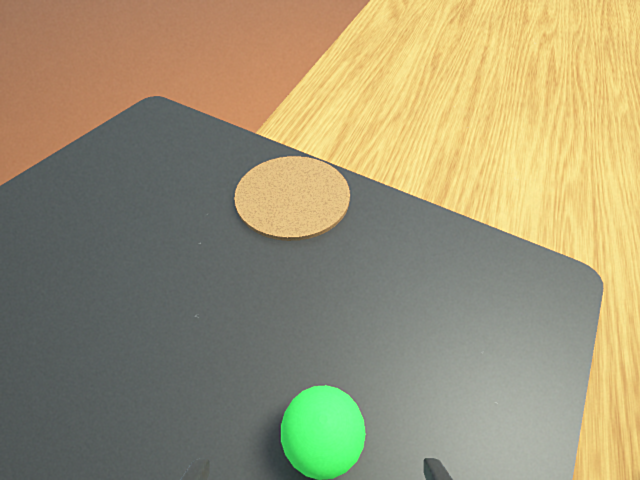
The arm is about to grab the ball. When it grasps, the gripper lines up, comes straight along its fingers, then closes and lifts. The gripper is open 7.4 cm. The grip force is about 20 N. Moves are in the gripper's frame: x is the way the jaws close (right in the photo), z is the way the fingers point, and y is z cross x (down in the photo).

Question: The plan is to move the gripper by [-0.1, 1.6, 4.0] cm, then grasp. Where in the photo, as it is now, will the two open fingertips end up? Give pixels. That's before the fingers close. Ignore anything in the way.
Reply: [233, 440] and [396, 439]

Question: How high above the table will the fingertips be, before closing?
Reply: 2.0 cm

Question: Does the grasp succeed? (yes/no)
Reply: yes

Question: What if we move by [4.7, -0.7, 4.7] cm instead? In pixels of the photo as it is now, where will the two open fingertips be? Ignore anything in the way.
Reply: [338, 383] and [496, 383]

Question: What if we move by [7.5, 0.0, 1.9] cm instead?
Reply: [411, 432] and [597, 431]

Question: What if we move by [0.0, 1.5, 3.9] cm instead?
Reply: [234, 439] and [398, 439]

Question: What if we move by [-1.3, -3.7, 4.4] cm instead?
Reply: [204, 322] and [369, 322]

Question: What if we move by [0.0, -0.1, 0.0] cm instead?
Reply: [209, 465] and [423, 464]

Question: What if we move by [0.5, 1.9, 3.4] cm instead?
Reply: [244, 453] and [413, 452]
